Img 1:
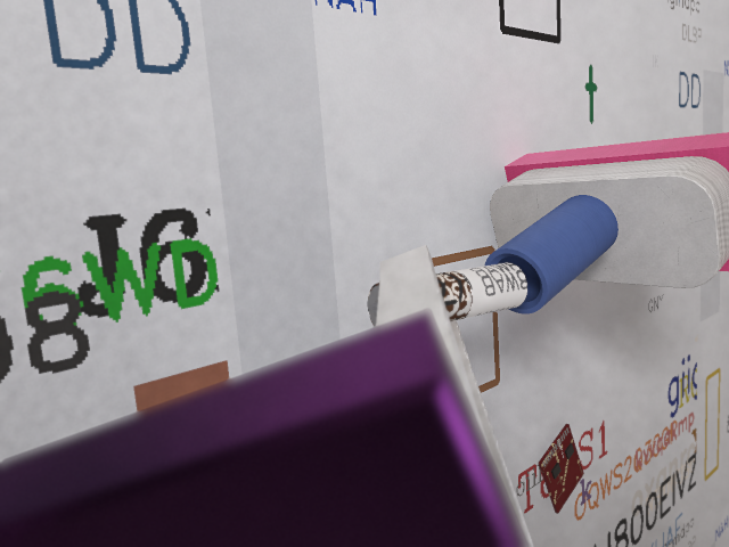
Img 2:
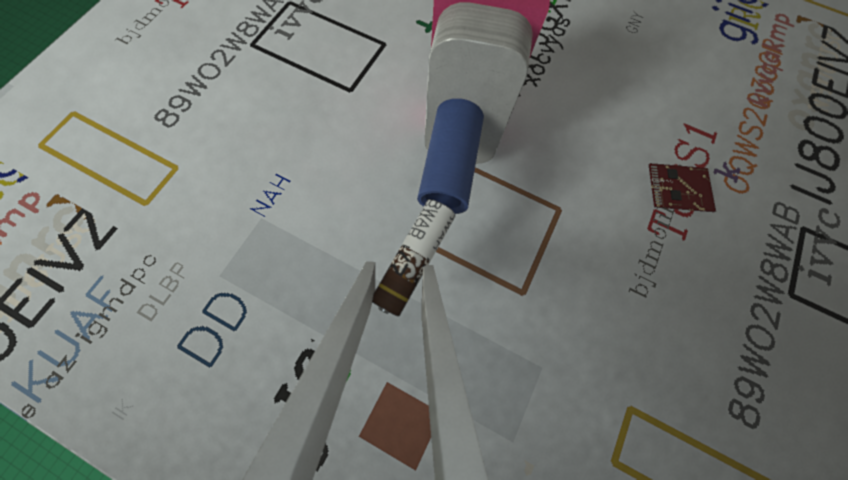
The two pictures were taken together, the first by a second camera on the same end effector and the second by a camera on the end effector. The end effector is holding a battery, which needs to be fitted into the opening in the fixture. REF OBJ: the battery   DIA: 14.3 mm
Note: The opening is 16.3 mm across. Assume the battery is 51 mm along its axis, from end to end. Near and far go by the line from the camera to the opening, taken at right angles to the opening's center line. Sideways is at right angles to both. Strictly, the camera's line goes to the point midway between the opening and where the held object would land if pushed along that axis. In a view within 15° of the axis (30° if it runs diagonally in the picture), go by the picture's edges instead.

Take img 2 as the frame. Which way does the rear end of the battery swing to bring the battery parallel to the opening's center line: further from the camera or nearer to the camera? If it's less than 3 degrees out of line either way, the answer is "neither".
nearer

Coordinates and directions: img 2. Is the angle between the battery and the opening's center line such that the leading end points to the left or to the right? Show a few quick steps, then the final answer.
Leading end at (441, 208)
50 mm back along its center line: (384, 308)
If it were straight, that would be at (419, 321)
The difference has a component of 37.6 px to the left
At about 2.45 px/mm, that's 37.6 / 2.45 = 15.3 mm
Its rear end leans asin(15.3 / 50) = 18° that way, so its leading end points to the right
So: right
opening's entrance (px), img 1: (514, 281)
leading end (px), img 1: (510, 285)
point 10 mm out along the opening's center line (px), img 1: (496, 296)
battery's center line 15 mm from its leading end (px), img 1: (475, 291)
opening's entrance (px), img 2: (442, 203)
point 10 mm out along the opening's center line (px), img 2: (438, 224)
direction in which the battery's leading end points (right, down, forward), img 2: [0.49, -0.86, 0.16]
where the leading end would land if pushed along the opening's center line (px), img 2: (442, 203)
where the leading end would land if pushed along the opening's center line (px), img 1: (514, 282)
